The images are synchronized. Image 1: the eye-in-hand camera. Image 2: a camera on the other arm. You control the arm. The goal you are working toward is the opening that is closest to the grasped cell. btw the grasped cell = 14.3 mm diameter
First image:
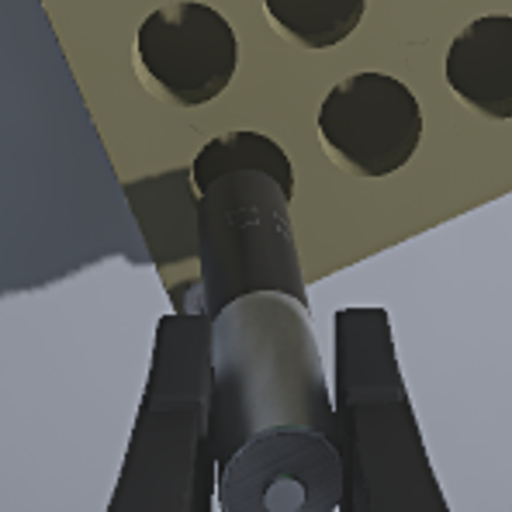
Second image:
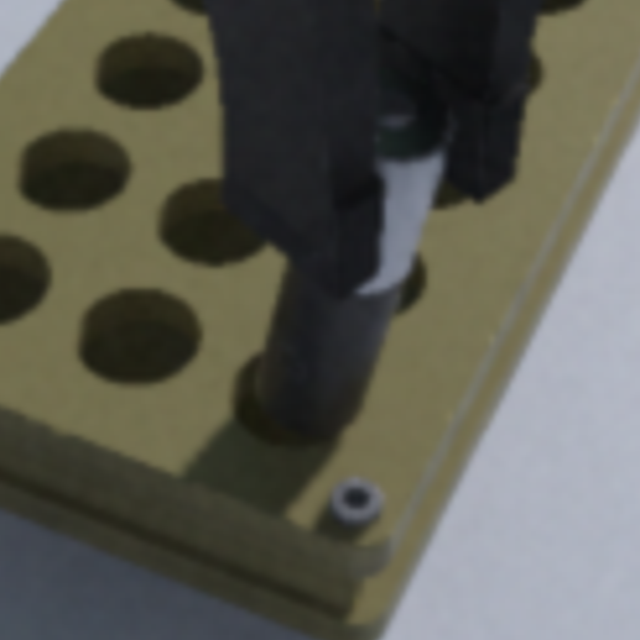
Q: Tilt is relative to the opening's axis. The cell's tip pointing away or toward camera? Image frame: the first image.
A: toward
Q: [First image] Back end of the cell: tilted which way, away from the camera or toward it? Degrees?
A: Away from the camera, 6°
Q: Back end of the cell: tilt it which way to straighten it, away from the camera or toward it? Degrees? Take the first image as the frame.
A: Toward the camera, 6°
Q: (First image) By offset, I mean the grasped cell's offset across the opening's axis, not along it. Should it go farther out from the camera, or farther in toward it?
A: Farther in toward the camera, 2.7 mm.
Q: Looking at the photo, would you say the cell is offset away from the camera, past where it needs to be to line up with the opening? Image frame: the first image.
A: Yes
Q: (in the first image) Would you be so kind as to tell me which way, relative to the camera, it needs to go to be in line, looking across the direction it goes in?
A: Toward the camera
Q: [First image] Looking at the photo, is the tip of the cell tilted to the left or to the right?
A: To the left.
